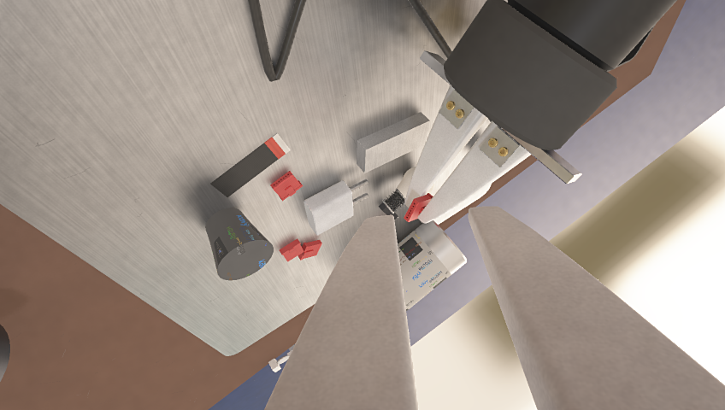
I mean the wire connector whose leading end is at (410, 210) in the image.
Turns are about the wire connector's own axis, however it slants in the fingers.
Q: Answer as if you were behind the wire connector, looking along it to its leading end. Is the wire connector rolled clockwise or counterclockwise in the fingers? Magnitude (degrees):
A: clockwise, 6°
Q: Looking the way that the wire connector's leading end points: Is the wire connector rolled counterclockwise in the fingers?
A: no
